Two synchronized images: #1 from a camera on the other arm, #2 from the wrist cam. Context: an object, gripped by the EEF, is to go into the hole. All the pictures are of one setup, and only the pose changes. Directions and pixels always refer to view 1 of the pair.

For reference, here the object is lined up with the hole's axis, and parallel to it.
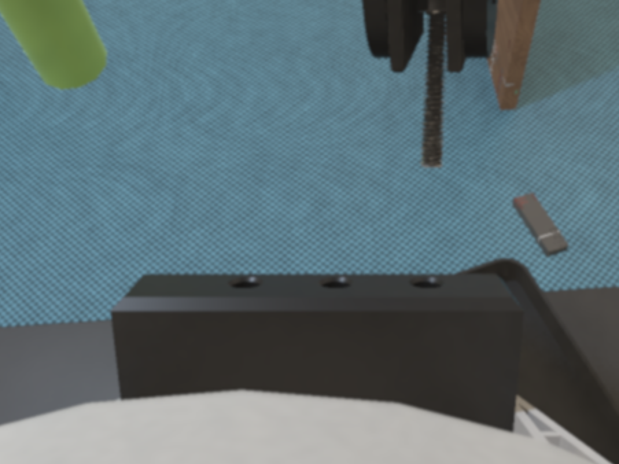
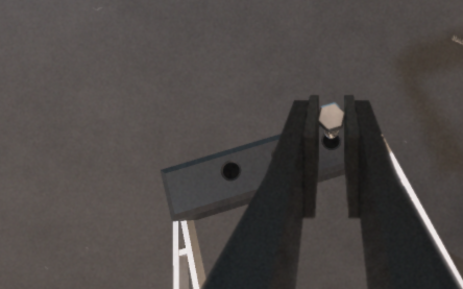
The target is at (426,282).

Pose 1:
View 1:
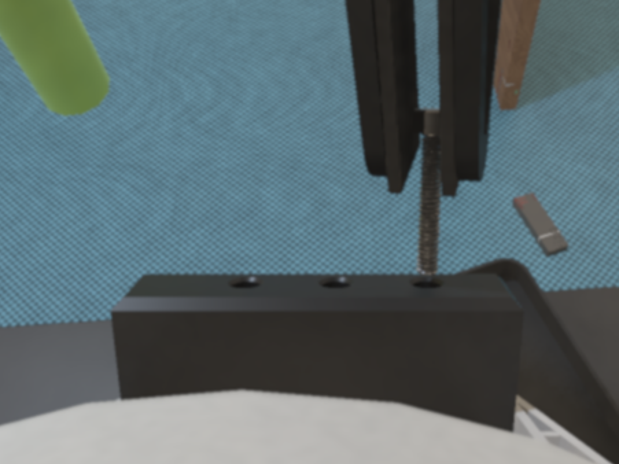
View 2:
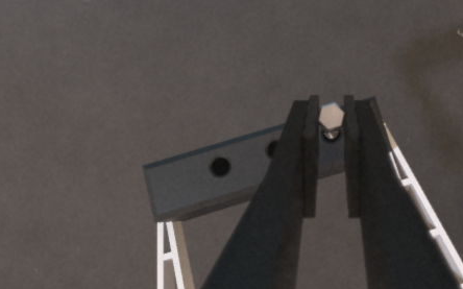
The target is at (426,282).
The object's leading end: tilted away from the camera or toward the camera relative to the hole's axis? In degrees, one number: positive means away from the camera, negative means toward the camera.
0.0
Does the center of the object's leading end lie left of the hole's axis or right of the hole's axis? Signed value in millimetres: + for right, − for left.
0
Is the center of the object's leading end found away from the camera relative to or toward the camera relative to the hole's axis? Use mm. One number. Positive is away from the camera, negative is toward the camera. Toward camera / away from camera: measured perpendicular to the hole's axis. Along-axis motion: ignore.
0
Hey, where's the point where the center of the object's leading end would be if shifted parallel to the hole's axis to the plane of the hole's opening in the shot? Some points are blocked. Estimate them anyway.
(426,282)

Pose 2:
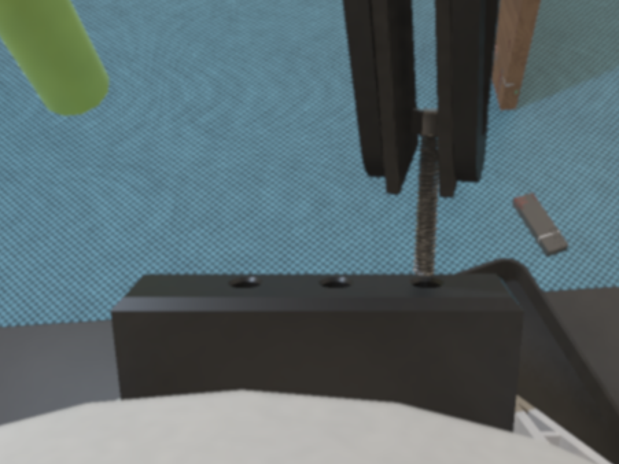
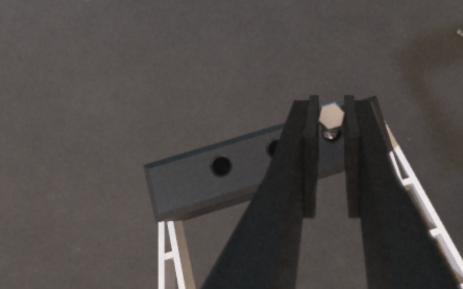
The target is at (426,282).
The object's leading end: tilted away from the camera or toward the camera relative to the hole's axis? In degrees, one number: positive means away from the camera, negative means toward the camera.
-0.2
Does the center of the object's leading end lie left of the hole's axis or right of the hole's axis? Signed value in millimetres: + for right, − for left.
-1
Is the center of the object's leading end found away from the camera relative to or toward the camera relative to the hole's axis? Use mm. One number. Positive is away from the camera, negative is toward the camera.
0
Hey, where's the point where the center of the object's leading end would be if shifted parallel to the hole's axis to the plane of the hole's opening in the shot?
(423,282)

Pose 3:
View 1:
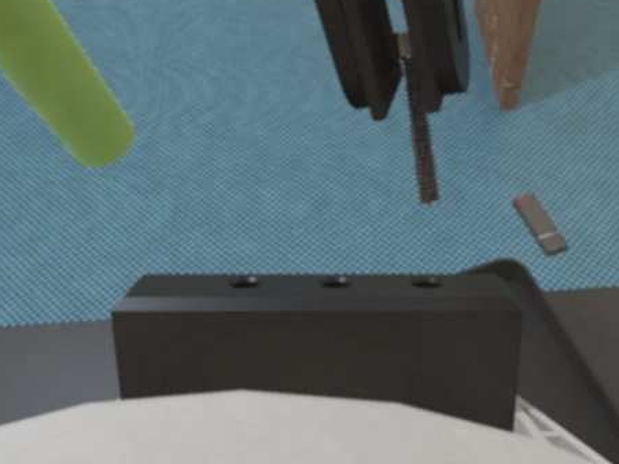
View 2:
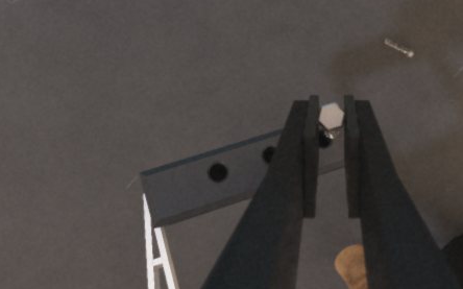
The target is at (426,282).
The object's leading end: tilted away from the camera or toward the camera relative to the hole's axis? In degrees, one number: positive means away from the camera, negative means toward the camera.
-1.3
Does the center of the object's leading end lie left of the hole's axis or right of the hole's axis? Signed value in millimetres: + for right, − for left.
0
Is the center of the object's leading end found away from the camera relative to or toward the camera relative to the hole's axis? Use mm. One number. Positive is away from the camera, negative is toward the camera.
0
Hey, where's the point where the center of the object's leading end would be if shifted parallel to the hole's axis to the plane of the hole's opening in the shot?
(426,282)

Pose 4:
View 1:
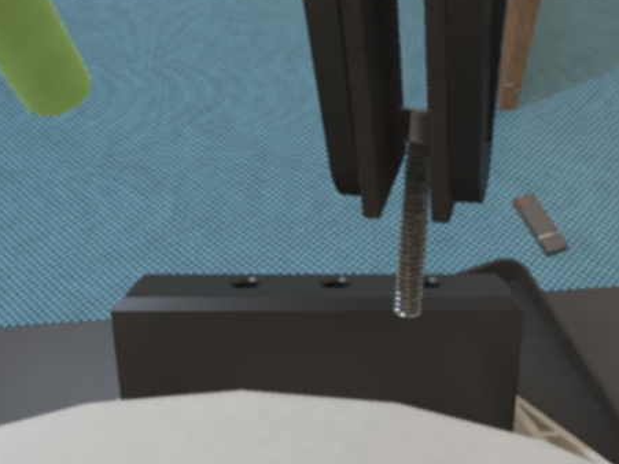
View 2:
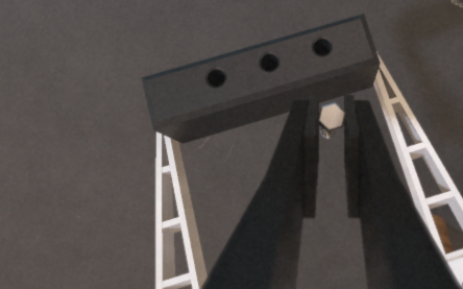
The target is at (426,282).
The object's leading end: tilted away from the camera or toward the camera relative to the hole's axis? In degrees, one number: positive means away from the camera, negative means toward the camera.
0.5
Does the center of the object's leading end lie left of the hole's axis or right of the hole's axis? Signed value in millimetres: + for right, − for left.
-3
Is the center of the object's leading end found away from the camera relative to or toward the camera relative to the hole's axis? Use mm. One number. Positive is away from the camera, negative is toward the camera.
-26
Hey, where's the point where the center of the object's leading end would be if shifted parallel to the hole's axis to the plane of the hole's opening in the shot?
(406,339)
